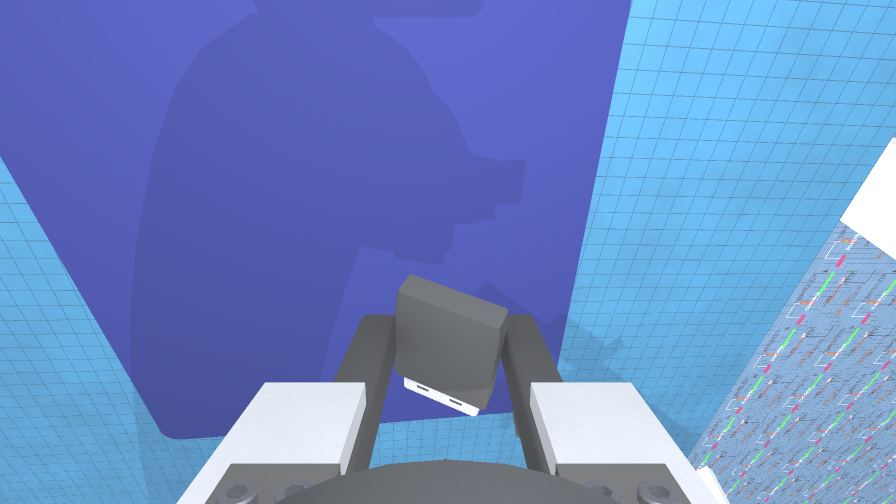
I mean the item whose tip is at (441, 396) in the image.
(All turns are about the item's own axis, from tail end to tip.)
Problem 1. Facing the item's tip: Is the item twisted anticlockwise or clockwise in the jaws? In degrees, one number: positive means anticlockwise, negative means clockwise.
23
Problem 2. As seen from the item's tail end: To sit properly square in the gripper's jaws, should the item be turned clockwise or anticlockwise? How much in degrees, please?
Anticlockwise, 23°
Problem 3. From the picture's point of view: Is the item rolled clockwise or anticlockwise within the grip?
Clockwise
